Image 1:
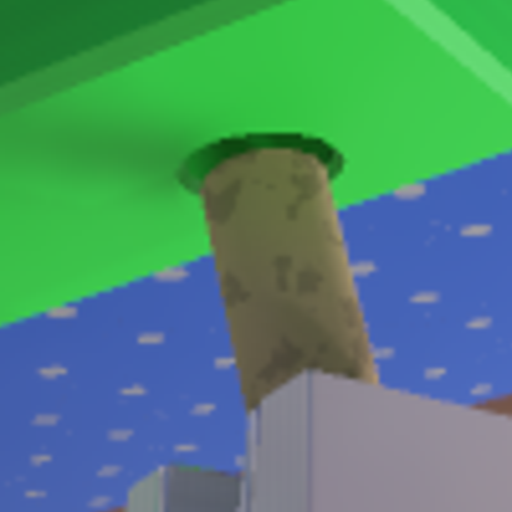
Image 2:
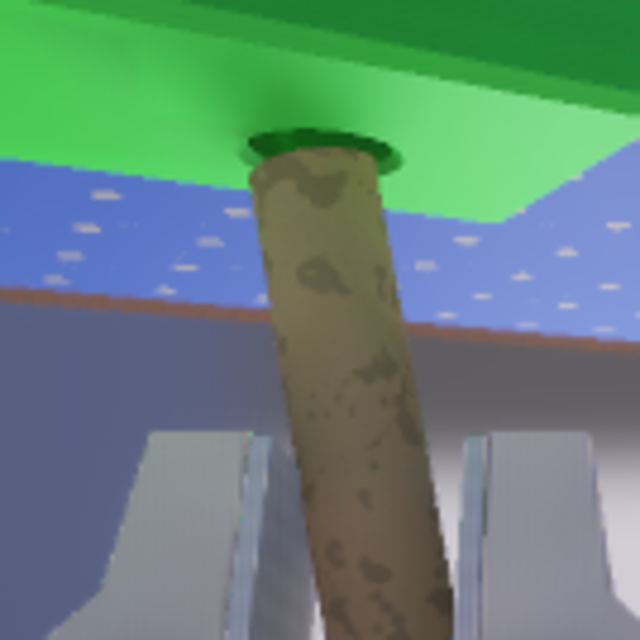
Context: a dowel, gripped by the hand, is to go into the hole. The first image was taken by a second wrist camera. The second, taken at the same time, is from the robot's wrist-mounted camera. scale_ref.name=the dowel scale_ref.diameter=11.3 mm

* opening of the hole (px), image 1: (261, 169)
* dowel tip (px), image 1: (264, 186)
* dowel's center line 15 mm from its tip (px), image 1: (297, 329)
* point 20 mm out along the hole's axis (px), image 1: (289, 380)
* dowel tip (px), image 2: (312, 171)
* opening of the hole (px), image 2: (321, 157)
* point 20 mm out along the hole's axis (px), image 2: (317, 372)
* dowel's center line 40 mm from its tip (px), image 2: (388, 604)
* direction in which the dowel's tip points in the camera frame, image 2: [-0.21, -0.96, 0.17]
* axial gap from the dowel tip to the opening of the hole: 1.2 mm
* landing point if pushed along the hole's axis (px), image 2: (312, 159)
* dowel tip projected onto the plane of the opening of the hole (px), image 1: (263, 174)
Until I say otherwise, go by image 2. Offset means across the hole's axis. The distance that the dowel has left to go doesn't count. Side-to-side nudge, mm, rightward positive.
0.7 mm
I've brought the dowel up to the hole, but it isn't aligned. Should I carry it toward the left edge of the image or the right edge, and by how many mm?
The right edge, 0.7 mm
